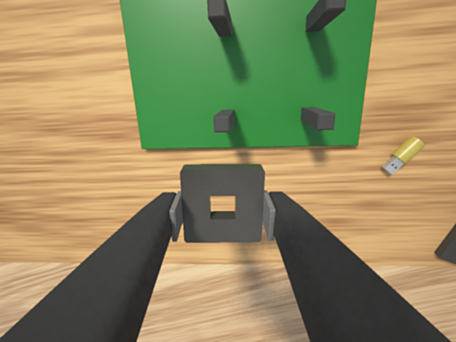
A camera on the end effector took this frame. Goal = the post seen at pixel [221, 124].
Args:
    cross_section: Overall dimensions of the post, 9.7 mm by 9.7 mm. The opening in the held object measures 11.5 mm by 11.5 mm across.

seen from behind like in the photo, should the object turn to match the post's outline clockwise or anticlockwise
anticlockwise
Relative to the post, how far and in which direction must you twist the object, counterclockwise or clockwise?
Twist it 2° counterclockwise.
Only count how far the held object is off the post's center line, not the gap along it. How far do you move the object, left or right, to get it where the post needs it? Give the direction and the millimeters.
4.9 mm left
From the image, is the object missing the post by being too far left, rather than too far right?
No
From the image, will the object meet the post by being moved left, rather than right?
Yes
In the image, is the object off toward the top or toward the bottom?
Bottom
